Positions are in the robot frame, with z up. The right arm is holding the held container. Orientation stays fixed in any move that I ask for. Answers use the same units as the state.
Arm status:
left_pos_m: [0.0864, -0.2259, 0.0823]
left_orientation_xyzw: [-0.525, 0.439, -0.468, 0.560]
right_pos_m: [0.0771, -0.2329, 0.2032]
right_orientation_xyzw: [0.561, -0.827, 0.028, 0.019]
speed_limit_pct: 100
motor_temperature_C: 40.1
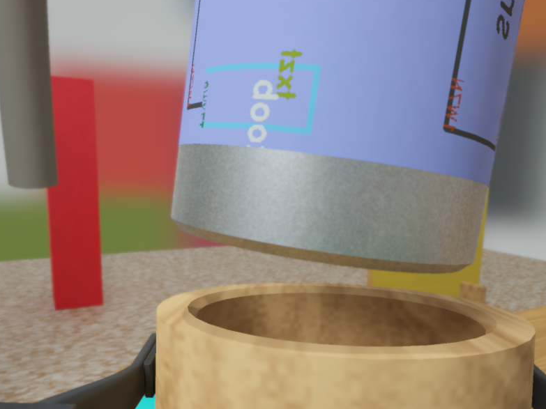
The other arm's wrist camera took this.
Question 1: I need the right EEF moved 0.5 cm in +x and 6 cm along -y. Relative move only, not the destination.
[0.0050, -0.0600, 0.0000]

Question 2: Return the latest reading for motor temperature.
40.1 C
